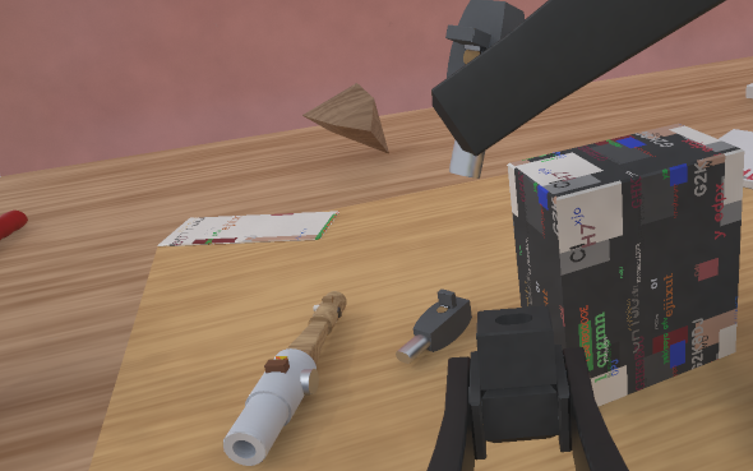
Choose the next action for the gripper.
Swing the held fitting's back end 15.7° left and 6.8° toward the camera, pivoting on its tip. Twist it 31.7° counterclockwise, as seen from its back end. Move the held fitting 7.5 mm right and 5.1 mm toward the camera. Then slide it straight in.
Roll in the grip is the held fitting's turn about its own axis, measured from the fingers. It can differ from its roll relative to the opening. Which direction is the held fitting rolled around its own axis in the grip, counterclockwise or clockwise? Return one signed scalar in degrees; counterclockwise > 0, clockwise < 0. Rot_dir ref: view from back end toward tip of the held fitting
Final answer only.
-20.3
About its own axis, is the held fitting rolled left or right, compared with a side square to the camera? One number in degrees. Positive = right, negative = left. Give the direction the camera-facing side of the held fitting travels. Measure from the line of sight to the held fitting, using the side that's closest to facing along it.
-32.9
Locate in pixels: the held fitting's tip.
[464, 175]
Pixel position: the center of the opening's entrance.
[513, 319]
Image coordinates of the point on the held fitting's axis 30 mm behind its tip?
[494, 22]
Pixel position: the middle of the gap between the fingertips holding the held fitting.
[463, 120]
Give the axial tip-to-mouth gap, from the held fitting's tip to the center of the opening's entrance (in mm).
28.6 mm
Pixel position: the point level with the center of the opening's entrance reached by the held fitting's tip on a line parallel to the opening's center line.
[475, 312]
